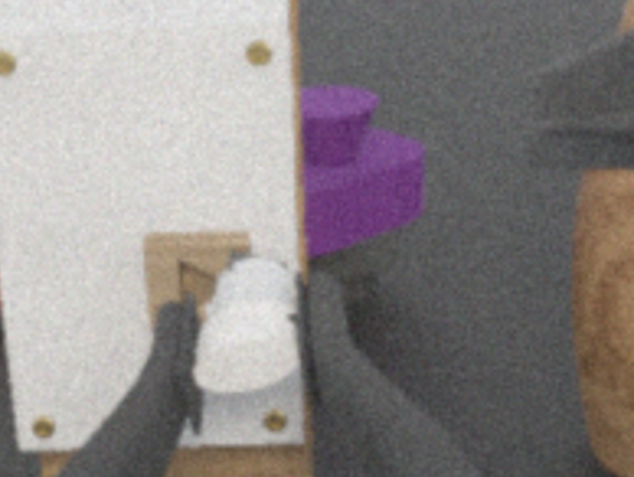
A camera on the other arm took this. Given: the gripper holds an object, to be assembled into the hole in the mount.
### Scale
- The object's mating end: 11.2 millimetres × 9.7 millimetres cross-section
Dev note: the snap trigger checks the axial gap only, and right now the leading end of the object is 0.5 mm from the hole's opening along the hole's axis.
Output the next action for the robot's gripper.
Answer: Roll the object 14° clockwise, as seen from its back end. Shift the object 10.3 mm left and 5.1 mm away from the camera. Then guide it straight in.
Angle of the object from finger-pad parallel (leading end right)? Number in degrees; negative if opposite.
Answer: 1
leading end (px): (254, 270)
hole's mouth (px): (198, 288)
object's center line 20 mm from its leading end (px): (250, 316)
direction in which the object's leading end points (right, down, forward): [0.05, -0.39, 0.92]
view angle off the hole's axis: 25°
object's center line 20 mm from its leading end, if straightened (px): (252, 316)
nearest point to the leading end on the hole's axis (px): (198, 289)
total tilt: 1°
